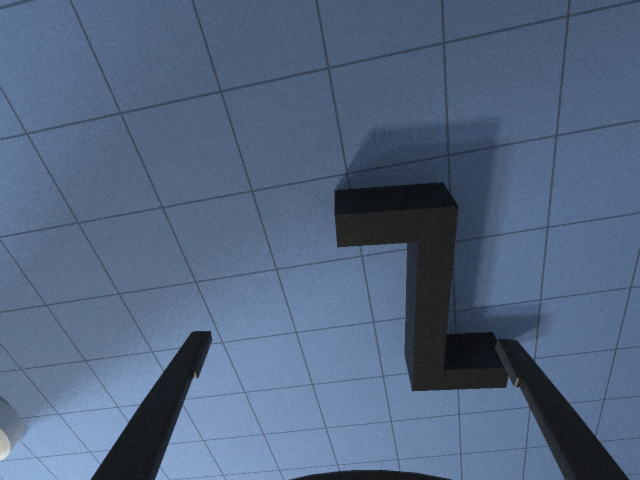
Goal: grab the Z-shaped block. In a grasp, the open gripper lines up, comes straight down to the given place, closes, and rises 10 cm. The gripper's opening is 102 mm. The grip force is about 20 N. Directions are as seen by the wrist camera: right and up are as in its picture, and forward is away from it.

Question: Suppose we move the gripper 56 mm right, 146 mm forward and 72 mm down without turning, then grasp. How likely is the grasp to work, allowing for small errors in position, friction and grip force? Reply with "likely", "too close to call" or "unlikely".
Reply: unlikely

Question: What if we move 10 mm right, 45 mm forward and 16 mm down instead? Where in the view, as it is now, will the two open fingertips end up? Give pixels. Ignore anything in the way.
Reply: (259, 346) and (475, 351)
